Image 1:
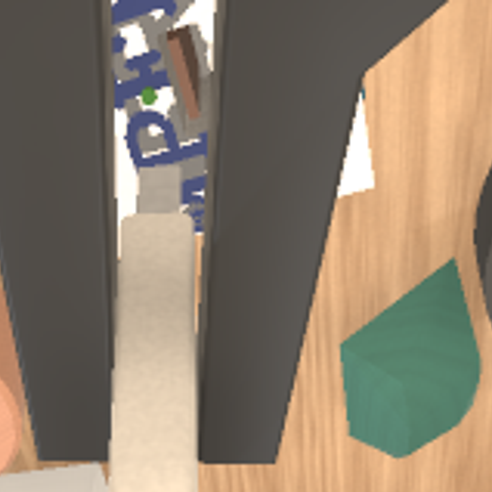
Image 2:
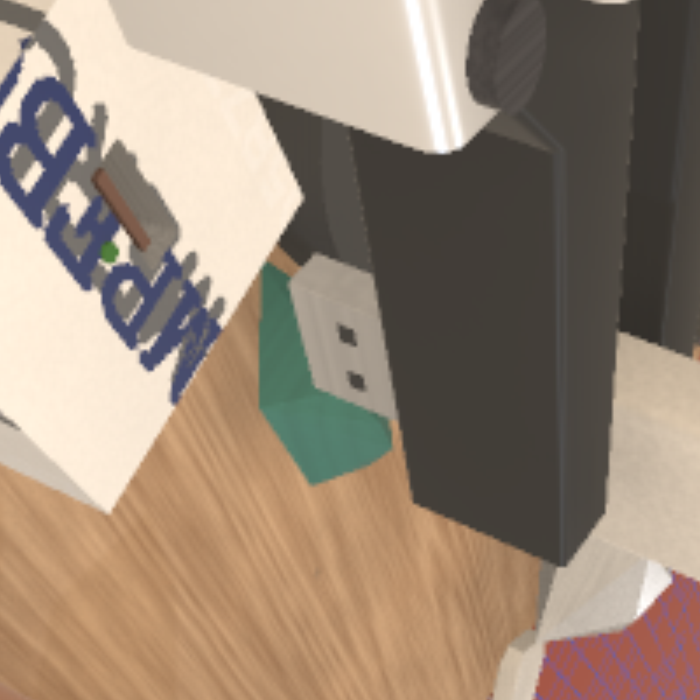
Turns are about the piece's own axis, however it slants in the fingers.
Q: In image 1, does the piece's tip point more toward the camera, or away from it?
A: Away

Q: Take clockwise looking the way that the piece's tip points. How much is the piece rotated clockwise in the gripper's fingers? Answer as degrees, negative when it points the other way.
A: -3

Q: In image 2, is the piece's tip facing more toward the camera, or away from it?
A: Away

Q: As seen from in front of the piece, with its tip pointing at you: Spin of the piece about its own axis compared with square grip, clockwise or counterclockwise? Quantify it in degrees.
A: 3° clockwise
